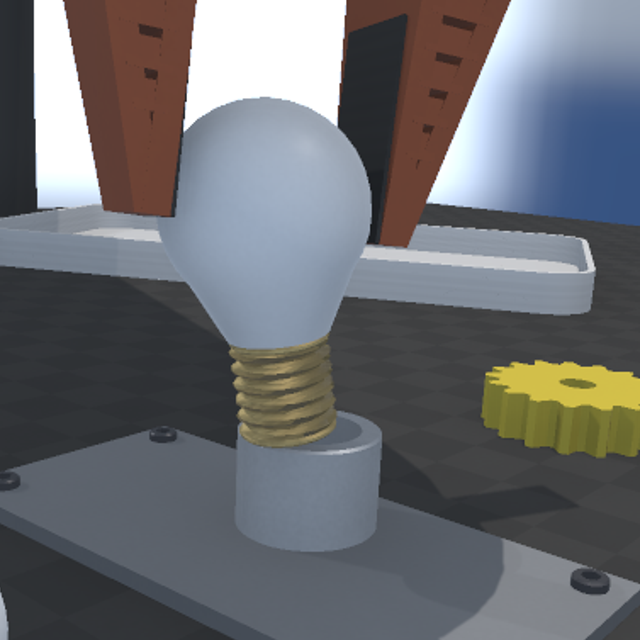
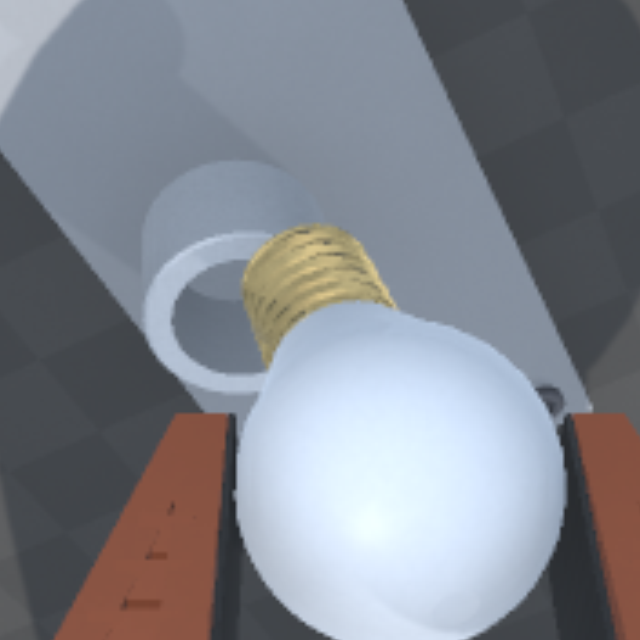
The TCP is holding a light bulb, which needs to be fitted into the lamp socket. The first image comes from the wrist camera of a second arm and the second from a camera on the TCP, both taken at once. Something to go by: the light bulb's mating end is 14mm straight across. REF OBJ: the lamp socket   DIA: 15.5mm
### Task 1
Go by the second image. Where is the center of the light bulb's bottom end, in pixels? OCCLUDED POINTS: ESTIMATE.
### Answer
[304, 278]
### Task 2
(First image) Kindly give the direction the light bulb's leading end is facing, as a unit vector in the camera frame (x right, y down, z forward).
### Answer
[0.09, 0.94, 0.33]
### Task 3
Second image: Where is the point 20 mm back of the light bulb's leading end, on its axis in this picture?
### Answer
[361, 402]
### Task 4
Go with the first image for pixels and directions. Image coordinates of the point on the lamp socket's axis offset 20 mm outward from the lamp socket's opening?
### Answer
[316, 294]
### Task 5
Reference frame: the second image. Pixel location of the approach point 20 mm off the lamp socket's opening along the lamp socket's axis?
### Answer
[259, 446]
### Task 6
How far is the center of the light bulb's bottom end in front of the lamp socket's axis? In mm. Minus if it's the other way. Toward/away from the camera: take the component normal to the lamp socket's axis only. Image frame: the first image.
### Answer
8.5
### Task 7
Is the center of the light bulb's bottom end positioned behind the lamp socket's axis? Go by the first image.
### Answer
no
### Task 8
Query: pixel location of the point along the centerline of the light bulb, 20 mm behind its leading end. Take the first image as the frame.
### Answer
[273, 290]
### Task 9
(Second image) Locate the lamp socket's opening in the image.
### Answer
[244, 319]
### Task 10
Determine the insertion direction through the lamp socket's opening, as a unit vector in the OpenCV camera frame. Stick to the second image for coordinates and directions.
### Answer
[-0.12, -0.64, 0.76]
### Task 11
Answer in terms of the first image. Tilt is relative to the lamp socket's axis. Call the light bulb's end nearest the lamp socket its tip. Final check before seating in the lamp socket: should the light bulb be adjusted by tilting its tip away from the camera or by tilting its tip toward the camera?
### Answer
It should be adjusted by tilting its tip 3° toward the camera.
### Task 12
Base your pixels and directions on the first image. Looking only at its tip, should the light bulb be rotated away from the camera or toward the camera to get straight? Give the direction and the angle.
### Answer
Toward the camera, 3°
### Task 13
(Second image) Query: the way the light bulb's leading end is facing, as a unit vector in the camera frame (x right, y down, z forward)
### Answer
[-0.27, -0.62, 0.73]
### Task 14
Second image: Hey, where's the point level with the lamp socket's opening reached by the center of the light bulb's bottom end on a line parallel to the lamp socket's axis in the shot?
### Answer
[301, 265]
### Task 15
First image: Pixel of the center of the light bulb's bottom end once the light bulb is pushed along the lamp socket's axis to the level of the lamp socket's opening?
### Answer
[288, 445]
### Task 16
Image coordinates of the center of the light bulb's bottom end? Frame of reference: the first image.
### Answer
[288, 430]
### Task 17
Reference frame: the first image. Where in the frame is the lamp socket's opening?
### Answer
[310, 427]
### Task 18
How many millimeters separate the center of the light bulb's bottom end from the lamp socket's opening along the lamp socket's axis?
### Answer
2.3 mm
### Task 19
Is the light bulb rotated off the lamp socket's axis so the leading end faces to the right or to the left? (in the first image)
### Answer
right
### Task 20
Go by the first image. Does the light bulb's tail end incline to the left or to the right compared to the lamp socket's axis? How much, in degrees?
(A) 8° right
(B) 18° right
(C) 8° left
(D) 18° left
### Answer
C
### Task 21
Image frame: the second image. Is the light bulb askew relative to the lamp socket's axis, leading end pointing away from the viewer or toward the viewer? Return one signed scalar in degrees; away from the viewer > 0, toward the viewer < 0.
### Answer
-1
